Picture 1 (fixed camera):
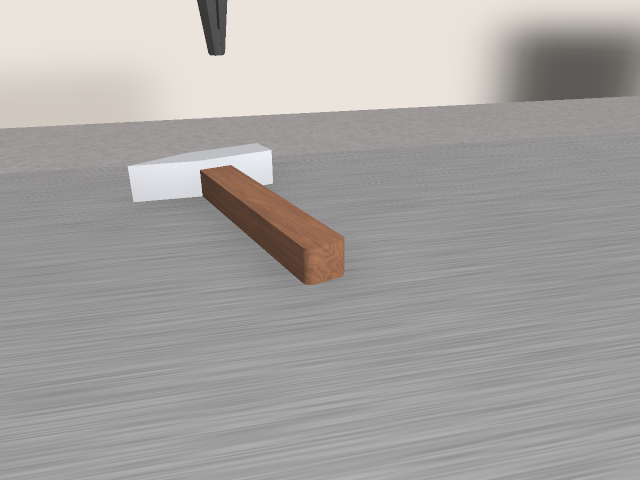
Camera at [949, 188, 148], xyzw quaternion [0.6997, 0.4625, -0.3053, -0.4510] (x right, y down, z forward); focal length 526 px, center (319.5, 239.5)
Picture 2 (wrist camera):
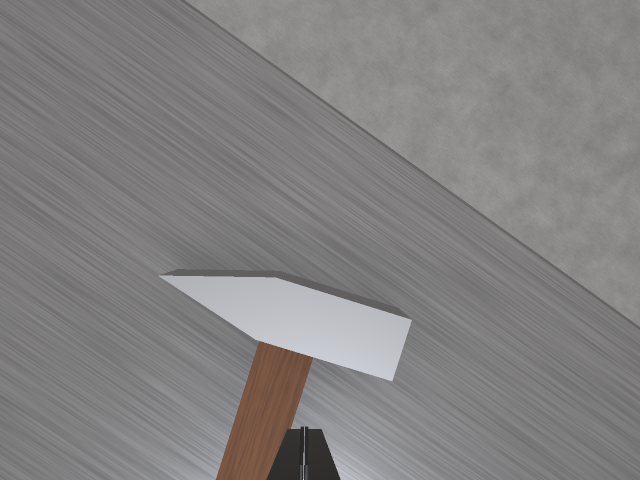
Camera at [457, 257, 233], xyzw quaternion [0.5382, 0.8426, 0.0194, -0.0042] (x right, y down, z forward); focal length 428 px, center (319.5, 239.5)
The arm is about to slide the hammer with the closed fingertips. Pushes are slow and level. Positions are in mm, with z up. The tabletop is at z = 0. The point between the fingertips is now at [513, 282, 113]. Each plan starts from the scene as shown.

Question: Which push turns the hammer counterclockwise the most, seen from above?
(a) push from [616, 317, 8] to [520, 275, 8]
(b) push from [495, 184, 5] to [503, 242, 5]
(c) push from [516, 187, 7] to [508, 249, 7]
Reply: (b)
